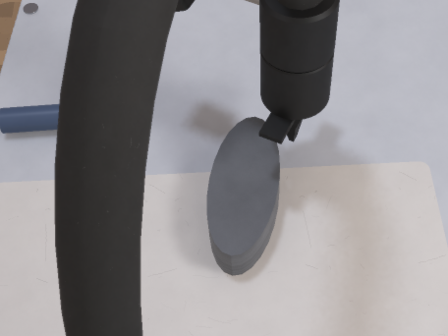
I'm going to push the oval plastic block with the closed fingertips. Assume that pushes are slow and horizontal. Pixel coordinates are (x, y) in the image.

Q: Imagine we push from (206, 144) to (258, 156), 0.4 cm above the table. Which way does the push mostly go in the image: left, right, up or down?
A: right

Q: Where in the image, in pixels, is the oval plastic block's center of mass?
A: (244, 193)

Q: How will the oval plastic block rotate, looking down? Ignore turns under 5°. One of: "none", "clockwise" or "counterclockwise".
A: clockwise
